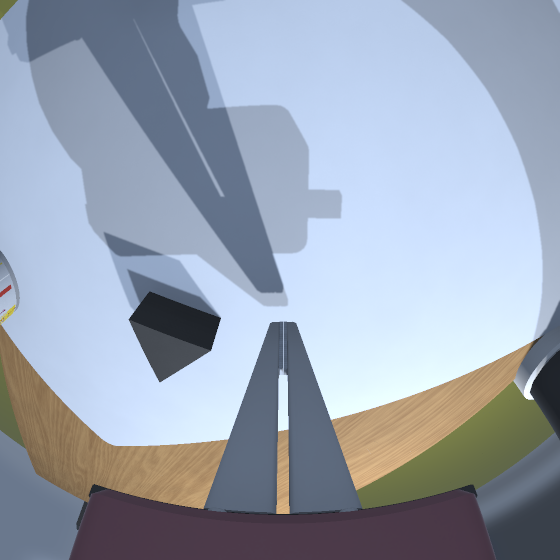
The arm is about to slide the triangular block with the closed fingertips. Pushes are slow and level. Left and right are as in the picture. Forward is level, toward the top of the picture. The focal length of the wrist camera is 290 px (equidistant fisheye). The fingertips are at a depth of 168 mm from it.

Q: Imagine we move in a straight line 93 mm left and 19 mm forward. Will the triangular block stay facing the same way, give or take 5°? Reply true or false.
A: true

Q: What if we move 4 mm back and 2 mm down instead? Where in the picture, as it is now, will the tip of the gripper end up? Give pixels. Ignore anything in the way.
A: (283, 327)
